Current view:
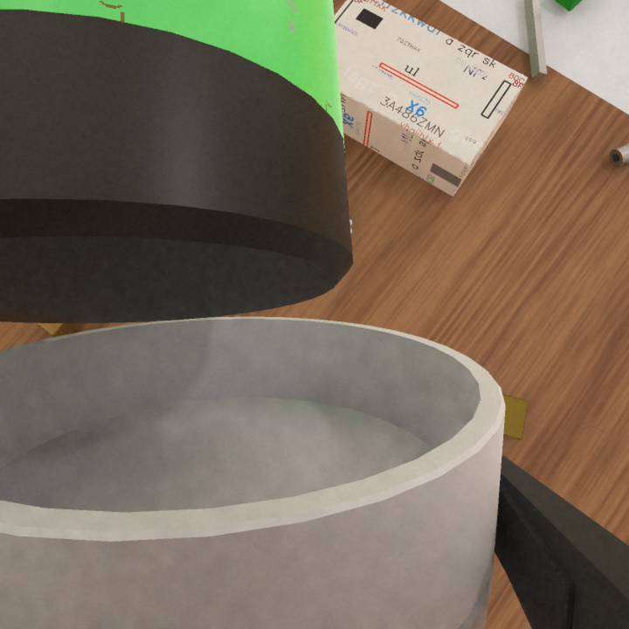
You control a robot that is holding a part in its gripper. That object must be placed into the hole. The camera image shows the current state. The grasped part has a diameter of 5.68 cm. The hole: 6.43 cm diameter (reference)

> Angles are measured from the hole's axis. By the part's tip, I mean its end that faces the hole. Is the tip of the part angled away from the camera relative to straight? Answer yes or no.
no
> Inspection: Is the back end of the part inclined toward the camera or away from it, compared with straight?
The back end is inclined 18° away from the camera.
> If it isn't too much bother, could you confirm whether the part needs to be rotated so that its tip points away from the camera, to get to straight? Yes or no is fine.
Yes
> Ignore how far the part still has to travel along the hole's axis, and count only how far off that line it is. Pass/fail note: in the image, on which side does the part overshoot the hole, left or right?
Left
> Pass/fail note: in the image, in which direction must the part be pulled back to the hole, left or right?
Right
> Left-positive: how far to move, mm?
-11.4 mm
